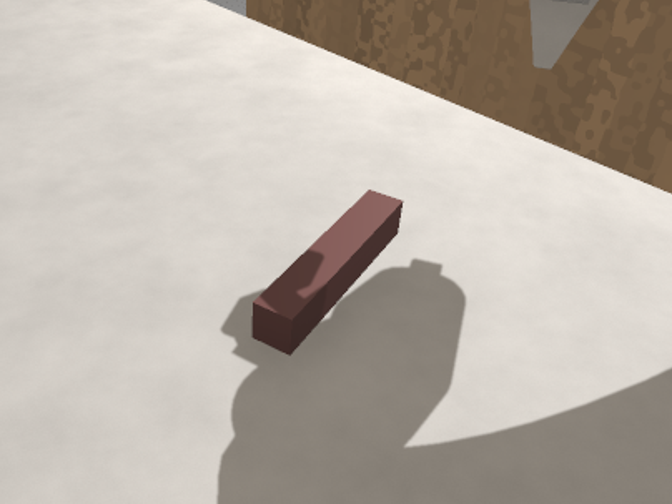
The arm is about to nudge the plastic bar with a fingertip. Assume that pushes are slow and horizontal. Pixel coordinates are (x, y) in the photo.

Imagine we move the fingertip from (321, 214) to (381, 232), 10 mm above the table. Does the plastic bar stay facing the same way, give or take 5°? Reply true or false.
false
